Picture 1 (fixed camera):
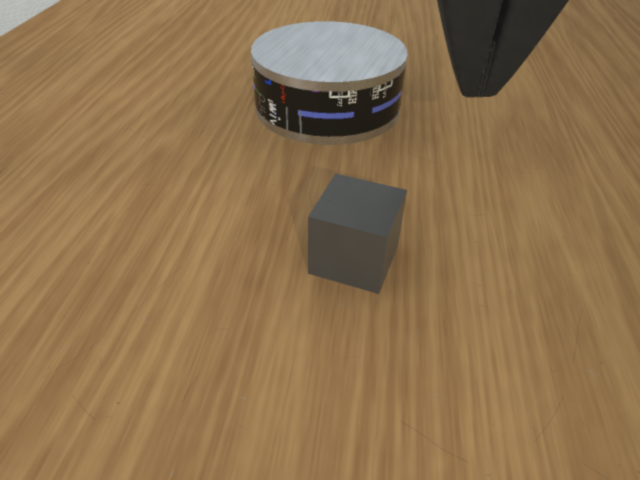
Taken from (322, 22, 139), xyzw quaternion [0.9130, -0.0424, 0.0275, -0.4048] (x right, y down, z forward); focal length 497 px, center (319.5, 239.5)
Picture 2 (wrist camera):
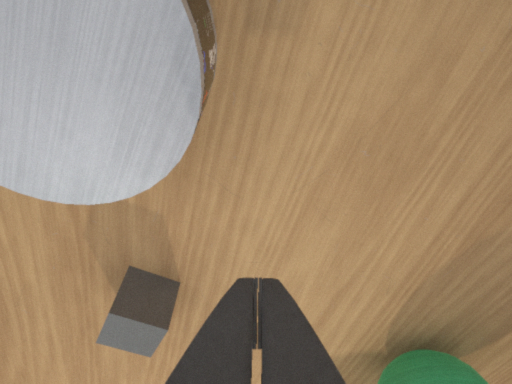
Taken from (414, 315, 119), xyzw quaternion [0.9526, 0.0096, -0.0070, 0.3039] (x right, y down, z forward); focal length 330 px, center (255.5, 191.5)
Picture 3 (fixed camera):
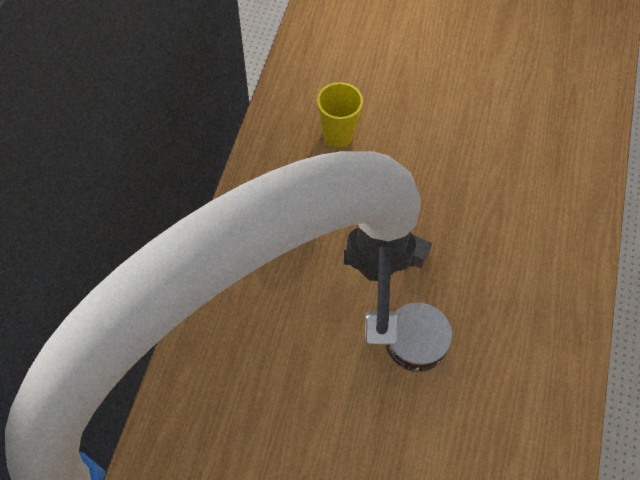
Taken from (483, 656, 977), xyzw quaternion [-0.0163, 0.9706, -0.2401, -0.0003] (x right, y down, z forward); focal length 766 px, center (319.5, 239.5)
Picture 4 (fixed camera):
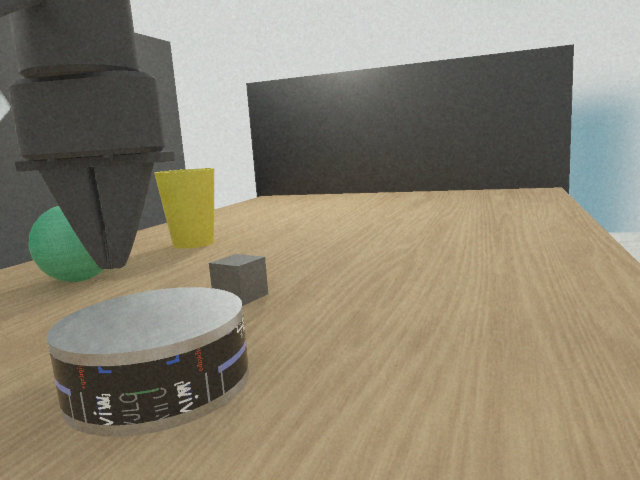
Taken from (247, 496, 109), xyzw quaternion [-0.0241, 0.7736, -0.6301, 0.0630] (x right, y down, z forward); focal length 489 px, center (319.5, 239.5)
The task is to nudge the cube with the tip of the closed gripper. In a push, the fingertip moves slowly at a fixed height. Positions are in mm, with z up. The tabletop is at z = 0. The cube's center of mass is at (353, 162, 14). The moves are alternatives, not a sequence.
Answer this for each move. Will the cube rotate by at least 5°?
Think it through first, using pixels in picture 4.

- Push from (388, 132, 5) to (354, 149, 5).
Center of mass: (239, 278)
Path: (207, 281) to (243, 286)
Looking along the push, its line passes 11 mm left of the center of mass.
Pushing on the left turns it clockwise.
Answer: Yes

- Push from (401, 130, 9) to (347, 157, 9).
Center of mass: (239, 278)
Path: (192, 275) to (248, 283)
Looking along the push, its line passes 7 mm left of the center of mass.
Pushing on the left turns it clockwise.
Answer: Yes

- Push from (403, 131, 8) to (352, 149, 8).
Center of mass: (239, 278)
Path: (189, 277) to (245, 282)
Looking along the push, its line passes 12 mm left of the center of mass.
Pushing on the left turns it clockwise.
Answer: Yes
